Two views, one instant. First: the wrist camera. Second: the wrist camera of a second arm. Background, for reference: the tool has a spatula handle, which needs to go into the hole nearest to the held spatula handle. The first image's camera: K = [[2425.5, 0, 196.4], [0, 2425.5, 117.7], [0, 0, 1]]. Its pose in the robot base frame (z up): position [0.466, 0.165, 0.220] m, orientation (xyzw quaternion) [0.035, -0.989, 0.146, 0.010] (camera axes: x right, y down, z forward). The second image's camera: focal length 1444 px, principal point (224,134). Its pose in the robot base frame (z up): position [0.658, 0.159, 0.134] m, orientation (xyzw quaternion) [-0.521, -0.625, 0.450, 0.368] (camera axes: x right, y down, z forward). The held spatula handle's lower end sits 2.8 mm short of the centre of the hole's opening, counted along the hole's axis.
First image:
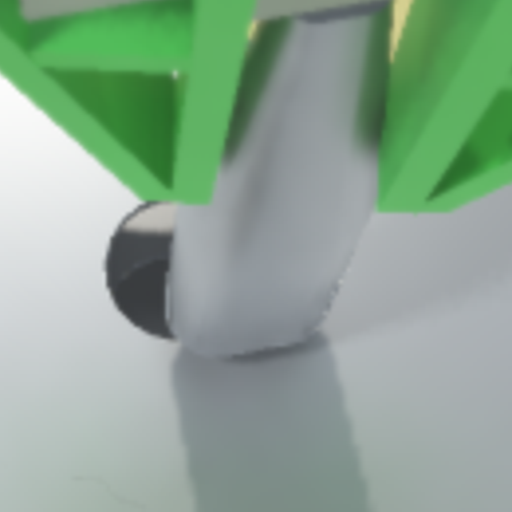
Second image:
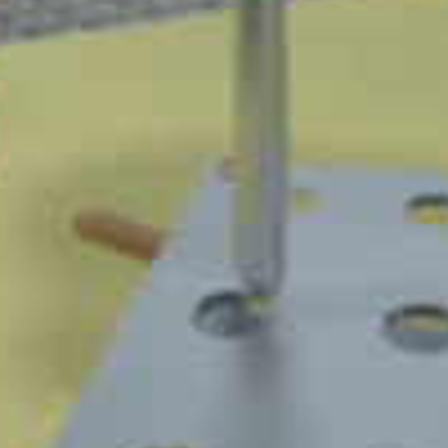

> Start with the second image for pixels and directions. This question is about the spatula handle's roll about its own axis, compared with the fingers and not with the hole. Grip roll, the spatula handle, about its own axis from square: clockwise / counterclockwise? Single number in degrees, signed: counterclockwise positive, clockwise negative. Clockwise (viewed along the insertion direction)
13
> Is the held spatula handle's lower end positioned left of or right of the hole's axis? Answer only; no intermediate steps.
Right
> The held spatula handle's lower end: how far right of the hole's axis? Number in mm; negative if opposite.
4.2
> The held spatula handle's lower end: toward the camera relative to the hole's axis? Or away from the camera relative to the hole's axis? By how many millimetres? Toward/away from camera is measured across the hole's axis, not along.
2.0 mm away
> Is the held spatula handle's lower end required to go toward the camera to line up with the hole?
Yes
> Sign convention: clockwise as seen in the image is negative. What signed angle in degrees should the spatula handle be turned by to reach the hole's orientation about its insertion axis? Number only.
-15
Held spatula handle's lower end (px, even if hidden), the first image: (244,311)
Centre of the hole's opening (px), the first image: (210,269)
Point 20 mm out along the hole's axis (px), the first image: (221,203)
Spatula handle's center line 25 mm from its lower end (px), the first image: (267,232)
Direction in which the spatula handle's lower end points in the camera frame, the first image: [-0.04, 0.29, 0.96]
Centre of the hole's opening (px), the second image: (232,313)
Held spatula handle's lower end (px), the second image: (260,291)
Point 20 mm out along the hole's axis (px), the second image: (231,190)
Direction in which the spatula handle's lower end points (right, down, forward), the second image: [0.01, 0.95, 0.31]
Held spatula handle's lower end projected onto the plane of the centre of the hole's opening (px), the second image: (260,307)
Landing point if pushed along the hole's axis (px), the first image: (242,319)
